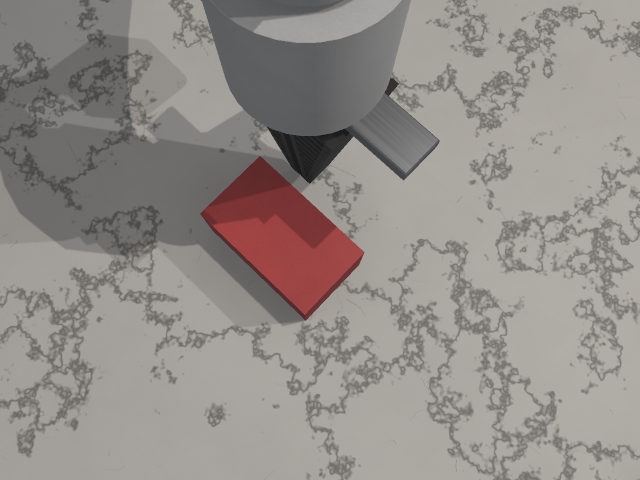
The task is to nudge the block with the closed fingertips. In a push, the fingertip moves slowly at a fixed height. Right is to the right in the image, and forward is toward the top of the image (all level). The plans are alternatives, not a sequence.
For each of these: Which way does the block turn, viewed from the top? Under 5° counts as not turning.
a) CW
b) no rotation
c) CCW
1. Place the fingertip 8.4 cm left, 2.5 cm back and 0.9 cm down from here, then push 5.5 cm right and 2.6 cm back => b
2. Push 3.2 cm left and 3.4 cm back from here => c
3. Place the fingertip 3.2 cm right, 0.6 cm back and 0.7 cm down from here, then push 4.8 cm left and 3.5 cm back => b
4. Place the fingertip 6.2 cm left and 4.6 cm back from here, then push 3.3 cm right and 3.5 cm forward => a
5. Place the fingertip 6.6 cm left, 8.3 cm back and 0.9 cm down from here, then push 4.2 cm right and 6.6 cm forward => a
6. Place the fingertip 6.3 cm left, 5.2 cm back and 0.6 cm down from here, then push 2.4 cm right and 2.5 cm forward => a
